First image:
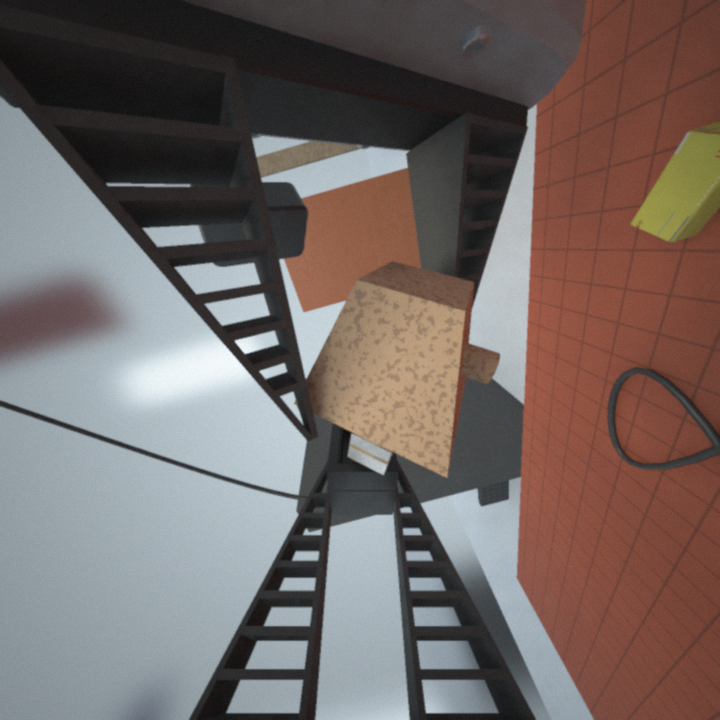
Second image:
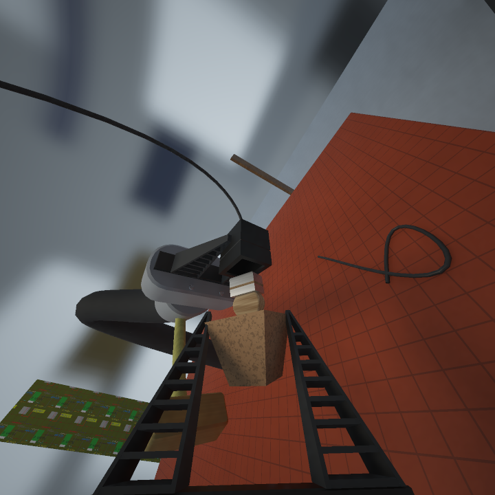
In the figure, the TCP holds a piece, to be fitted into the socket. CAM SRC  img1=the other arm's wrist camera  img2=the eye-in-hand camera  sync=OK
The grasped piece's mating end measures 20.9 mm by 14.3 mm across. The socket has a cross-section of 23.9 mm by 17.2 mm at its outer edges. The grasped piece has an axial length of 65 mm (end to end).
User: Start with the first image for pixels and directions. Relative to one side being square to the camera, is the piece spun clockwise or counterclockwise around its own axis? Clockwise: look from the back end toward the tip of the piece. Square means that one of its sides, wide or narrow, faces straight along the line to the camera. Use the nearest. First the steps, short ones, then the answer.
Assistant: Across its tip, its midline runs from (360, 437) to (391, 453)
Square to the camera, that would run from (359, 440) to (392, 450)
So it's rolled about 10° clockwise
So: clockwise

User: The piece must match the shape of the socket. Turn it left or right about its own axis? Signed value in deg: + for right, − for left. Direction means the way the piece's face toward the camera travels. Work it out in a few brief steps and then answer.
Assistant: Across its tip, its midline runs from (360, 437) to (391, 453)
Matched to the socket, that would run from (358, 443) to (392, 446)
So it's rolled about 25° left
So: 25

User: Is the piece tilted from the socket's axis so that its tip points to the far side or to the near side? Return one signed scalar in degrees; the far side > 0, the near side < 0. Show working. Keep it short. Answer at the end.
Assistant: Tip at (375, 445)
50 mm back along its center line: (406, 335)
If it were straight, that would be at (381, 331)
The difference has a component of 2.1 px to the near side
At about 1.7 px/mm, that's 2.1 / 1.7 = 1.2 mm
Its back end leans asin(1.2 / 50) = 1° that way, so its tip points to the far side
So: 1

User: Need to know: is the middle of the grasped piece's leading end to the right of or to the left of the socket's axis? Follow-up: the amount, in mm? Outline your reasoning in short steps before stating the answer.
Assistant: Tip at (375, 445), socket at (362, 435)
Gap along the axis ≈ 2.0 mm
Pushed straight in, it lands at (375, 448)
Its miss has a component of 13.5 px right
Scale that way ≈ 2.45 px/mm
Offset = 13.5 / 2.45 = 5.5 mm
So: 5.5 mm right

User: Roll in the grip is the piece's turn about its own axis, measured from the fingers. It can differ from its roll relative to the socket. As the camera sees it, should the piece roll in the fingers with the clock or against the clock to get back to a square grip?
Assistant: with the clock

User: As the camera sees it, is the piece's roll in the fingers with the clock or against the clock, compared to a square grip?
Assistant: against the clock

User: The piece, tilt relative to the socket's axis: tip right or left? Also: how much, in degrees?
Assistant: 8 deg left

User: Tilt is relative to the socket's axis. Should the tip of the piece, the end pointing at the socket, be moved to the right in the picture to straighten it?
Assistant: Yes

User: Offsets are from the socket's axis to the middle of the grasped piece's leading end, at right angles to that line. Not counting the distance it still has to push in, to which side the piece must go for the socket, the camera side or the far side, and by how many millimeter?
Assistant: To the far side, 6.2 mm.

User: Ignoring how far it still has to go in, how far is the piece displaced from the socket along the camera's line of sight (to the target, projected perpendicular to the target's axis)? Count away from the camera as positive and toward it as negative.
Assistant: -6.2 mm
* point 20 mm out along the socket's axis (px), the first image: (362, 400)
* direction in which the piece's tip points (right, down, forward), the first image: [-0.14, 0.80, 0.58]
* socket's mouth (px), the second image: (244, 269)
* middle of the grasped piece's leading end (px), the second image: (245, 277)
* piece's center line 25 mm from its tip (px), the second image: (249, 310)
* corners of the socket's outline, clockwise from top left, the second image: (226, 273), (242, 259), (263, 266), (245, 278)
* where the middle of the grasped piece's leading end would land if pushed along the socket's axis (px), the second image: (245, 274)
